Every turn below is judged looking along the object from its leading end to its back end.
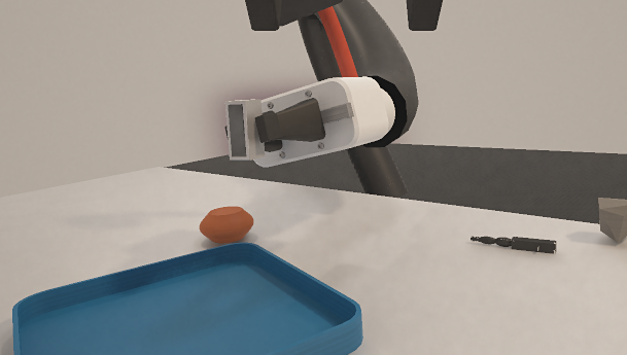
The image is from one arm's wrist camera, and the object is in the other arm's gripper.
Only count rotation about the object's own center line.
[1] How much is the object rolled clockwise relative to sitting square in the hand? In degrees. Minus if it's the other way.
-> +12
